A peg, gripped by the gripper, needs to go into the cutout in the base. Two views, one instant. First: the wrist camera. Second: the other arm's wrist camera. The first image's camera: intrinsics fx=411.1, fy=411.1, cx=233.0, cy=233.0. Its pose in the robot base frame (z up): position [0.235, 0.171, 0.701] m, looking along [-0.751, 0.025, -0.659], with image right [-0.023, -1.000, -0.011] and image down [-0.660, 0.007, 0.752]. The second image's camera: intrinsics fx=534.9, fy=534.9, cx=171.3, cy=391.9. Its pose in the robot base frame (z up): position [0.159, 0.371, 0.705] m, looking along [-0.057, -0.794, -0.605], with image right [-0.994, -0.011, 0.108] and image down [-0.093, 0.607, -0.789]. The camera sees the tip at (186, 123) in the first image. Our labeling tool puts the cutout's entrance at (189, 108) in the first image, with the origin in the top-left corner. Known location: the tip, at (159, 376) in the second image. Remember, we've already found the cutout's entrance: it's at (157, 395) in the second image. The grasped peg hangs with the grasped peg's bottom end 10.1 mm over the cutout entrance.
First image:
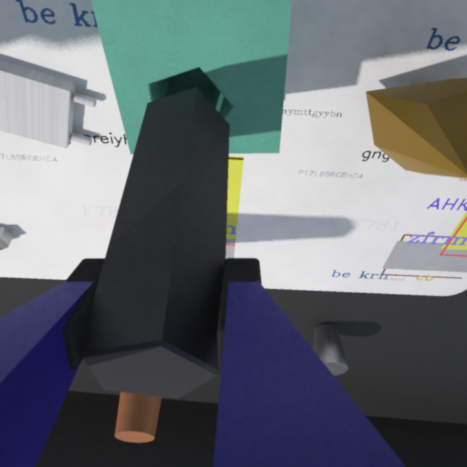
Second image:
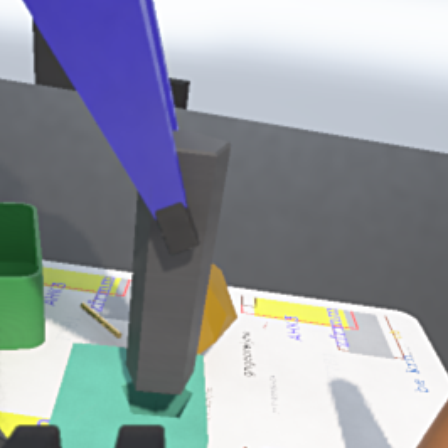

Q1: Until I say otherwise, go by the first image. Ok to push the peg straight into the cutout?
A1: Yes. It's lined up and straight, so guide it straight in.
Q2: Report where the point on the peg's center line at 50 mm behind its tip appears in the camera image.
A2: (171, 229)
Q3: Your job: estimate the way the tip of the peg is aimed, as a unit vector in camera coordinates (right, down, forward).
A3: [0.01, -0.75, 0.66]
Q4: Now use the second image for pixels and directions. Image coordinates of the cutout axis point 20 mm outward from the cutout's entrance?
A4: (161, 356)
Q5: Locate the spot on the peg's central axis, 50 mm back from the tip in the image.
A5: (172, 262)
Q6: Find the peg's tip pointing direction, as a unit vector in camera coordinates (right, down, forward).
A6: [-0.11, 0.79, 0.60]
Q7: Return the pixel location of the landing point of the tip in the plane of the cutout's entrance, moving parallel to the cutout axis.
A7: (157, 395)
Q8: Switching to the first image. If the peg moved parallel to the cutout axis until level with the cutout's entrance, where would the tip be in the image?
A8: (189, 108)
